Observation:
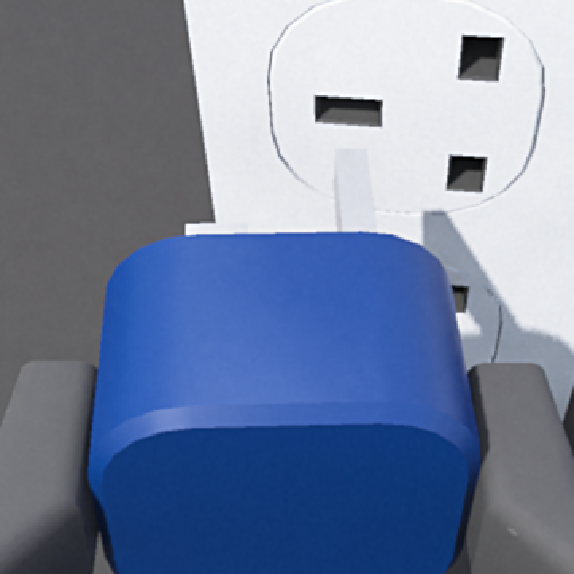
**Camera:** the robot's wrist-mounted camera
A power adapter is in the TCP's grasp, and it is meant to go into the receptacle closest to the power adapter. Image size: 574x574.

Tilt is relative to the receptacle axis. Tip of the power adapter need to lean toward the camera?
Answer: Yes
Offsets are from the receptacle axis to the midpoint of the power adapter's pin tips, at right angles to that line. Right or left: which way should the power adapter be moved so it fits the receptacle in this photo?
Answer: right
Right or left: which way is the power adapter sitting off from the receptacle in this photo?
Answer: left
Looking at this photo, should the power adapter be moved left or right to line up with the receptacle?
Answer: It should be moved right.
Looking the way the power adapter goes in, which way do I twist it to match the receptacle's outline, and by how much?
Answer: Counterclockwise, 2°
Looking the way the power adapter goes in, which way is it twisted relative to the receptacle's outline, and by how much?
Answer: Clockwise, 2°
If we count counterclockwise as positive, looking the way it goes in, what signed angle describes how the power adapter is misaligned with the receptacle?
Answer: -2°
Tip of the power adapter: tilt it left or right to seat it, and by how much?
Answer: Right by 9°
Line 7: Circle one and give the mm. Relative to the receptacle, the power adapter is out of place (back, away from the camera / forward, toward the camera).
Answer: Back, away from the camera, 6.4 mm
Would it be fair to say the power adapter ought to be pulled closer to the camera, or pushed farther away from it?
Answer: pulled
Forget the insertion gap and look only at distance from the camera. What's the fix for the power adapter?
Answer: Move it toward the camera.
